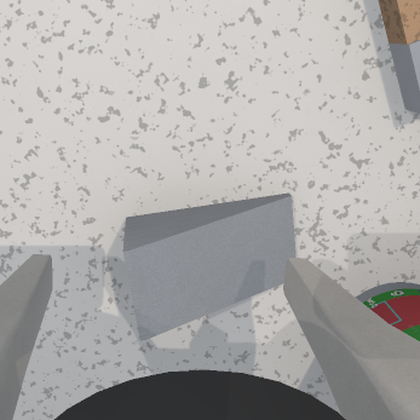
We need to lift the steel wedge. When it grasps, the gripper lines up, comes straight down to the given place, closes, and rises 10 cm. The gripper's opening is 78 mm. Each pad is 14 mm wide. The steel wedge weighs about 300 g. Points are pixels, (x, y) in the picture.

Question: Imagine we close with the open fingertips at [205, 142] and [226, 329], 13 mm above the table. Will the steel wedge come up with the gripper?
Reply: Yes.
